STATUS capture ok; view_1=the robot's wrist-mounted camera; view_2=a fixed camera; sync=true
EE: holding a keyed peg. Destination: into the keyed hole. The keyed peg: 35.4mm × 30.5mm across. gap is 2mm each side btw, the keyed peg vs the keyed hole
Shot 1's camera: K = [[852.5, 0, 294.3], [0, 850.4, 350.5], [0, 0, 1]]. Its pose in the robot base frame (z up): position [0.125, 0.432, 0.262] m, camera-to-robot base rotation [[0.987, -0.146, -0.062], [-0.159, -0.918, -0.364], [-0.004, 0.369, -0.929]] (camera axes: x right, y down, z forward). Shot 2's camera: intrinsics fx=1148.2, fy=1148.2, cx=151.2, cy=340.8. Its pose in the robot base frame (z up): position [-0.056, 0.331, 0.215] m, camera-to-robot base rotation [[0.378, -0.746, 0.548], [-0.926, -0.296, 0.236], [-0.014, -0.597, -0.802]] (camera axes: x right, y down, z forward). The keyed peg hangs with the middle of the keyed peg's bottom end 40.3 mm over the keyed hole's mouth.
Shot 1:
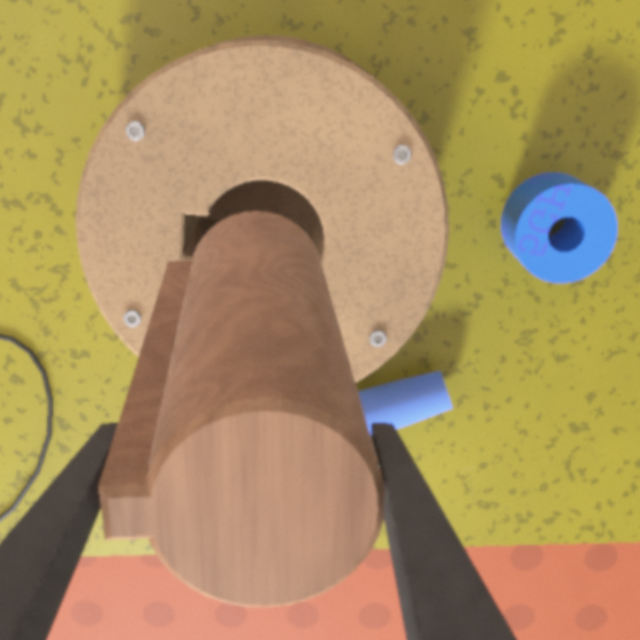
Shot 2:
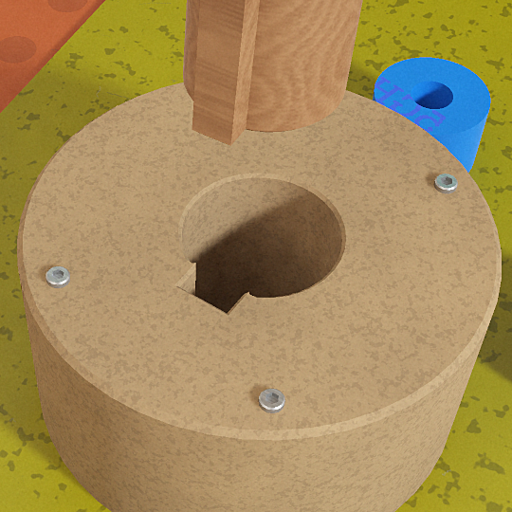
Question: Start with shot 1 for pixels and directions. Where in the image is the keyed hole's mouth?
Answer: x=262, y=242
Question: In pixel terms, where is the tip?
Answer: x=256, y=274
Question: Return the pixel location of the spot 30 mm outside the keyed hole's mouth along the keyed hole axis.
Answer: x=257, y=272
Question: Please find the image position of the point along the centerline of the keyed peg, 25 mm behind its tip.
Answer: x=257, y=310
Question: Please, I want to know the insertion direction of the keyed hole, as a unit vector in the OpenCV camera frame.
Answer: [0.00, -0.37, 0.93]
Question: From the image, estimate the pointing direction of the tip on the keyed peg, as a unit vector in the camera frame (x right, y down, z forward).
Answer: [-0.05, -0.38, 0.93]
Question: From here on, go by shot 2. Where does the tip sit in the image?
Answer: x=263, y=82
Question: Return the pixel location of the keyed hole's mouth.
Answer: x=261, y=232
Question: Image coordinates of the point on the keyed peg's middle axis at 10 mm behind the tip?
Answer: x=269, y=38
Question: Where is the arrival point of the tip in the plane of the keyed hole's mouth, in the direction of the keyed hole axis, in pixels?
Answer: x=251, y=227
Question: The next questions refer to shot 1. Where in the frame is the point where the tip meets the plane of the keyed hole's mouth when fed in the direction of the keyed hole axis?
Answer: x=263, y=233
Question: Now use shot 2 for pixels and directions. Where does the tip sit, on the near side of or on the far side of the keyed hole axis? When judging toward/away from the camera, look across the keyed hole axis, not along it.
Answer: far side
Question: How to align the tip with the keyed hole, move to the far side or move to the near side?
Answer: near side
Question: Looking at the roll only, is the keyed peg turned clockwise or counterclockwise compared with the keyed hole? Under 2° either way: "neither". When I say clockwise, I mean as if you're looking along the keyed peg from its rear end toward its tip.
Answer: counterclockwise
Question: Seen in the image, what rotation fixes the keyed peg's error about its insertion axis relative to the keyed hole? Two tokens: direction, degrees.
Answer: clockwise 5
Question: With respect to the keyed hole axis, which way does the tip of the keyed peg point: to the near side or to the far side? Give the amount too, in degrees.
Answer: near side, 3°
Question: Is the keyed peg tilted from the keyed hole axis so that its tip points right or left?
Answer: left
